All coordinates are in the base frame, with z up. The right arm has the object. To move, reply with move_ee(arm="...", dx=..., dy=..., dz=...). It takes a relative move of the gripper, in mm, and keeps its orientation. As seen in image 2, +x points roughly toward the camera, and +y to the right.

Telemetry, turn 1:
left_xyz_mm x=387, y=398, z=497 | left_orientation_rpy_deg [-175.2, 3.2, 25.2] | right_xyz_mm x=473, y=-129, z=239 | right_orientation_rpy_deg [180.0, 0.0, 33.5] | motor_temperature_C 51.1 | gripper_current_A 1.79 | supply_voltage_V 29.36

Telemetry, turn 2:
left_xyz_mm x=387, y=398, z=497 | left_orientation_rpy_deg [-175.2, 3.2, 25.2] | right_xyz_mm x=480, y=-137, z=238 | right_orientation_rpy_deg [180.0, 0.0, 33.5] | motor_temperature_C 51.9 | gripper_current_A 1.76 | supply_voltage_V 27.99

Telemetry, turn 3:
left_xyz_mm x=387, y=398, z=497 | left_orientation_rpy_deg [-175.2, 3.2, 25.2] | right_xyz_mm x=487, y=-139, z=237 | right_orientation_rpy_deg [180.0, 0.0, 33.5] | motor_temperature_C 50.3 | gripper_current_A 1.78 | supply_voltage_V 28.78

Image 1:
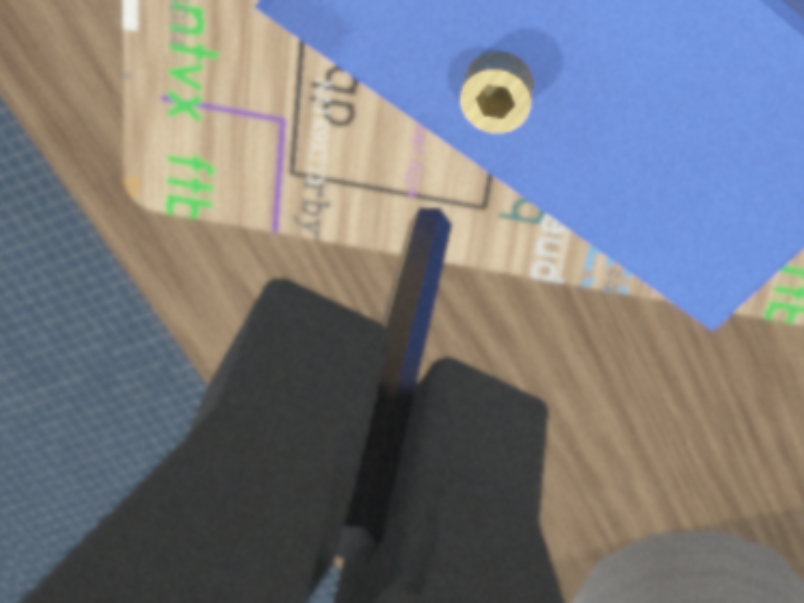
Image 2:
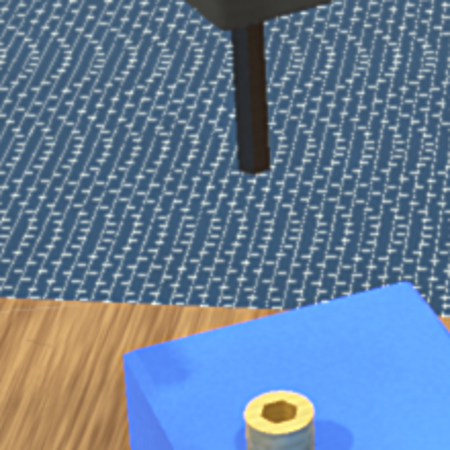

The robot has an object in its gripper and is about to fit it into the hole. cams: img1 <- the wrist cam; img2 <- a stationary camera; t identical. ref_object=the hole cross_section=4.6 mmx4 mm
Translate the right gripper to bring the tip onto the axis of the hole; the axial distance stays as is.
move_ee(arm="right", dx=4, dy=2, dz=0)
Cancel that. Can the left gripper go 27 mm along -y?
move_ee(arm="left", dx=0, dy=-27, dz=0)
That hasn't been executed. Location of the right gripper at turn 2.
x=480, y=-137, z=238
